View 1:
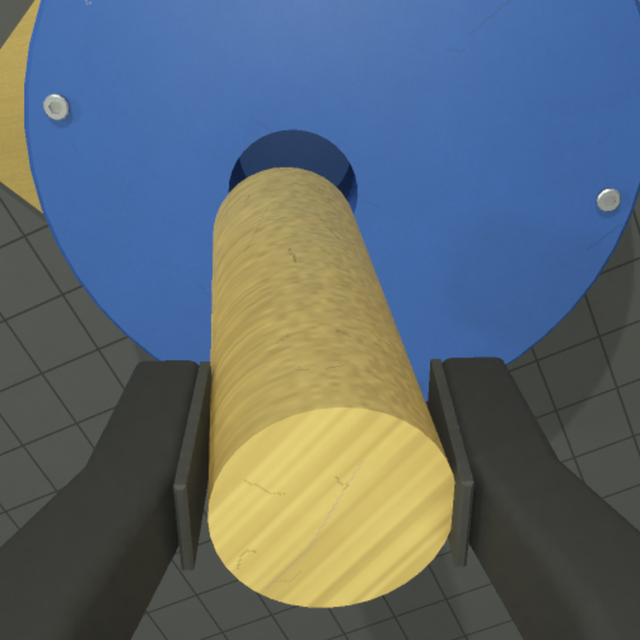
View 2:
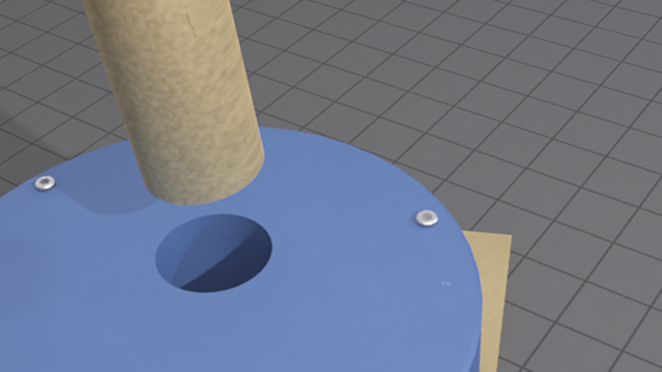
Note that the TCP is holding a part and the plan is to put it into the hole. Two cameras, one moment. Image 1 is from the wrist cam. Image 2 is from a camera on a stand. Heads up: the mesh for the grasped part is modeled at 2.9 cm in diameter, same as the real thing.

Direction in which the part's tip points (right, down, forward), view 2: [0.13, 0.75, 0.65]
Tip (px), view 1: [285, 237]
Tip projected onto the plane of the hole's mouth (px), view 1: [287, 193]
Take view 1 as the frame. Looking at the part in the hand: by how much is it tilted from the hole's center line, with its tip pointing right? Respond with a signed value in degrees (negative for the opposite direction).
-5
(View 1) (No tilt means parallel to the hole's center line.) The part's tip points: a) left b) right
a
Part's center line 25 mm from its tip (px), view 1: [294, 289]
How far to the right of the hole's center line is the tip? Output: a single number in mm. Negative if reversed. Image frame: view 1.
-1
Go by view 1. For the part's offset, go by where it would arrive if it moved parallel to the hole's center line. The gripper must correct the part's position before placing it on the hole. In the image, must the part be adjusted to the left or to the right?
To the right
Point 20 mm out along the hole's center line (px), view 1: [291, 225]
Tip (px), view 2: [203, 163]
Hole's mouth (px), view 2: [213, 251]
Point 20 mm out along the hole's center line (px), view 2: [202, 189]
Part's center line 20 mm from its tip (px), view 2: [183, 94]
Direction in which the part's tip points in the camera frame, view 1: [-0.11, -0.47, 0.88]
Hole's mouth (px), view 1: [293, 194]
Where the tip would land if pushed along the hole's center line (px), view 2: [218, 249]
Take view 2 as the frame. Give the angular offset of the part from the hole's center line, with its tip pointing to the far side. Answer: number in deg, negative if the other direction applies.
1
